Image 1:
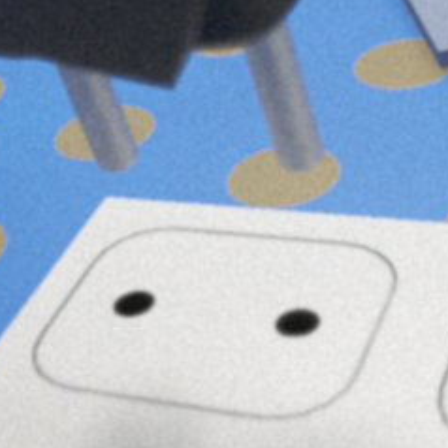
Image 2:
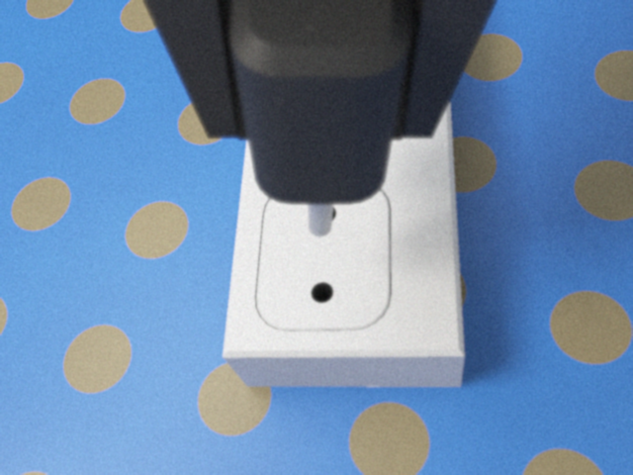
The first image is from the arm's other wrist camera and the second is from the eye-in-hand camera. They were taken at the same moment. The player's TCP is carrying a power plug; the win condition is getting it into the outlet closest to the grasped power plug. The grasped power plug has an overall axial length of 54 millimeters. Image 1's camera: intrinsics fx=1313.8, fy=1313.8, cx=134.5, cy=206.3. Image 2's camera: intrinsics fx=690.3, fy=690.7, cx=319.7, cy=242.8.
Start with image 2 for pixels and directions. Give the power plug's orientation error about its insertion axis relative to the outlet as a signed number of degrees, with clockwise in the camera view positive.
-2°

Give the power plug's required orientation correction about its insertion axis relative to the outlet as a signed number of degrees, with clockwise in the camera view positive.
2°

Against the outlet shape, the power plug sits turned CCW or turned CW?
CCW

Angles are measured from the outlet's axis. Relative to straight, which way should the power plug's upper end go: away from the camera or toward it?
Its upper end should go away from the camera.

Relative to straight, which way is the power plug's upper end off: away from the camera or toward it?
Its upper end is off toward the camera.

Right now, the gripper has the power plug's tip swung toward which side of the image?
Left

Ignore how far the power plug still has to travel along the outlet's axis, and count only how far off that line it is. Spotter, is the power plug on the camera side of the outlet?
No

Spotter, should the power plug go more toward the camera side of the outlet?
Yes

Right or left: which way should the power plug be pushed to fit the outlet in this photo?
It should be pushed to the left.

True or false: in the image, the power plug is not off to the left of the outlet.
True

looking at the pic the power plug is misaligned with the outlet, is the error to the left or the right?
to the right
